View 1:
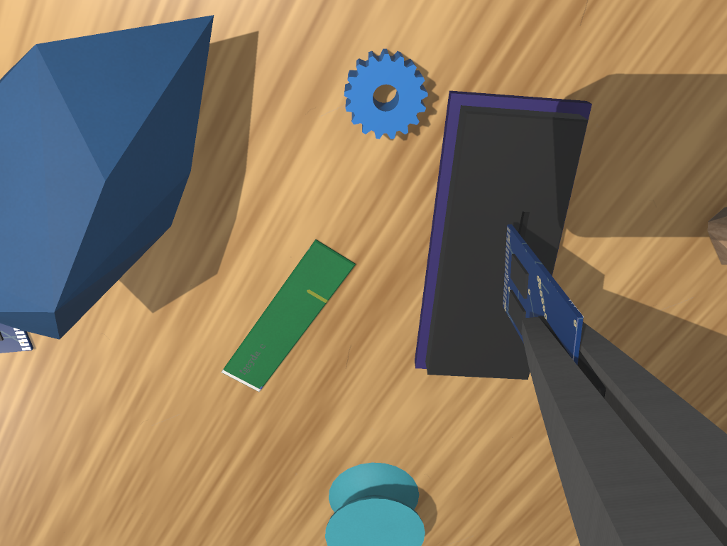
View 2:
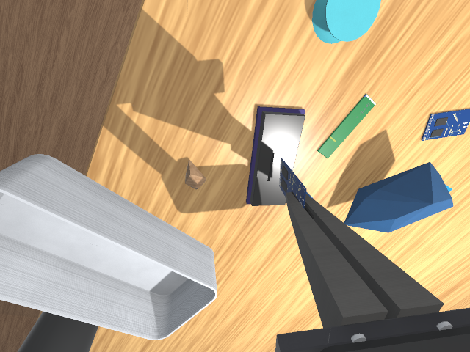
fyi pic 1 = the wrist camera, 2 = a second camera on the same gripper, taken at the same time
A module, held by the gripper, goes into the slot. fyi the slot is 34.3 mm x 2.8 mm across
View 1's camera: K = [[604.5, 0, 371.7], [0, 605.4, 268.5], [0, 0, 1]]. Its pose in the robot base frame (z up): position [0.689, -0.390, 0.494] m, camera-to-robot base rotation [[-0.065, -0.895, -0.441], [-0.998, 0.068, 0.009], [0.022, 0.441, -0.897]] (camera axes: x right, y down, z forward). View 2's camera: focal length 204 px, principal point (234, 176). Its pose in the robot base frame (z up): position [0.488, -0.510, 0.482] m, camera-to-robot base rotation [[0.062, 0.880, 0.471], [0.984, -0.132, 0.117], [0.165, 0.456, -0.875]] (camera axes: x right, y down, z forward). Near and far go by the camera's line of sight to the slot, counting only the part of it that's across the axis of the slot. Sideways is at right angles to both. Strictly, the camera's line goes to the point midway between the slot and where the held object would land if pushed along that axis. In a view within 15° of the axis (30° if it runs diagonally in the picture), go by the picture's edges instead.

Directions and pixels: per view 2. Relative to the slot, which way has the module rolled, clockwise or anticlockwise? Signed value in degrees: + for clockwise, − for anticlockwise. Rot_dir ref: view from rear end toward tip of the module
-7
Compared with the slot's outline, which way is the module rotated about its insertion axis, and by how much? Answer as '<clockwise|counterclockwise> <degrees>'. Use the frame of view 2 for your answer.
counterclockwise 7
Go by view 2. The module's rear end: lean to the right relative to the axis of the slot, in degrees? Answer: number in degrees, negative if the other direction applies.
-3
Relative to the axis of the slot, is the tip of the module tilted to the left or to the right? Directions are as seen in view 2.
Right
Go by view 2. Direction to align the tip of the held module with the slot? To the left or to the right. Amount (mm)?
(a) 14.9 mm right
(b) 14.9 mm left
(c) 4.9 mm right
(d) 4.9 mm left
d
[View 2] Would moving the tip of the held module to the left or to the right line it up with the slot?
Left
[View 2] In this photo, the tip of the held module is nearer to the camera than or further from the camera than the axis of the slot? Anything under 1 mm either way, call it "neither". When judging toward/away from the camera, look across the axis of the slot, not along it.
Further
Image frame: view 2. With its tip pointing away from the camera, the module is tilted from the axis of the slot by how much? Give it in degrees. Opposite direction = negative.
3
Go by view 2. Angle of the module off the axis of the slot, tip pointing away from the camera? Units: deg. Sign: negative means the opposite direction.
3
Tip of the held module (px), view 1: (506, 266)
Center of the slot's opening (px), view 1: (517, 254)
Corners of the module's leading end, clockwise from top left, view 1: (506, 224), (511, 223), (506, 305), (502, 306)
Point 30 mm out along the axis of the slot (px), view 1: (538, 291)
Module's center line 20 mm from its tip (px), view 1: (524, 293)
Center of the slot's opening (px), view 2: (270, 167)
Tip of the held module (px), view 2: (280, 172)
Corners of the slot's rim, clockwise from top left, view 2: (272, 153), (274, 153), (269, 181), (267, 181)
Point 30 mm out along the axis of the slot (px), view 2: (280, 180)
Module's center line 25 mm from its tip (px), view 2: (288, 184)
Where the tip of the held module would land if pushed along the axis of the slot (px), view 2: (276, 167)
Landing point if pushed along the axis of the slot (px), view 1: (499, 252)
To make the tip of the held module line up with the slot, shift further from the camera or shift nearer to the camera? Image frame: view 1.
Further
